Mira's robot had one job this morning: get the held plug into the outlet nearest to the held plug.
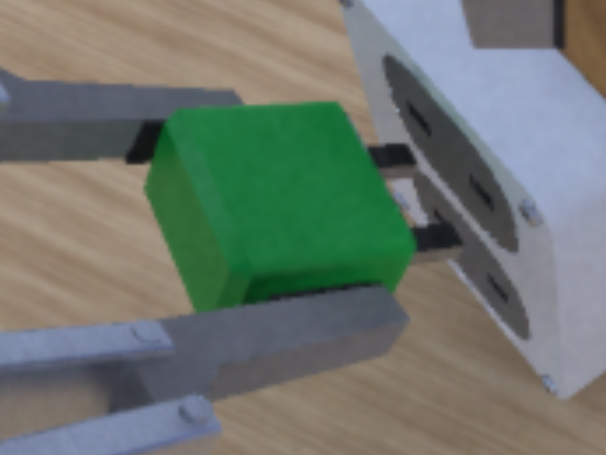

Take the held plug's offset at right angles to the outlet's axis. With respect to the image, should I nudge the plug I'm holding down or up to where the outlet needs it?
up
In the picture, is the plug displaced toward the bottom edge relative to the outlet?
Yes
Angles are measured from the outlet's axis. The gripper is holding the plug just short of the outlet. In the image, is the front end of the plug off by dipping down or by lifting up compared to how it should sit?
down
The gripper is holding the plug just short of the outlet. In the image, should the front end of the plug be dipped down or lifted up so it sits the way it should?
up
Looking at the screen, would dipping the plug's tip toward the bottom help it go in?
No
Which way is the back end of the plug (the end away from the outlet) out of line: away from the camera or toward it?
Toward it
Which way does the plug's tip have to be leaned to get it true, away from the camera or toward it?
Toward
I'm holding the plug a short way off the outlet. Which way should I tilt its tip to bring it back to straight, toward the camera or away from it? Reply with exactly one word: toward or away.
toward
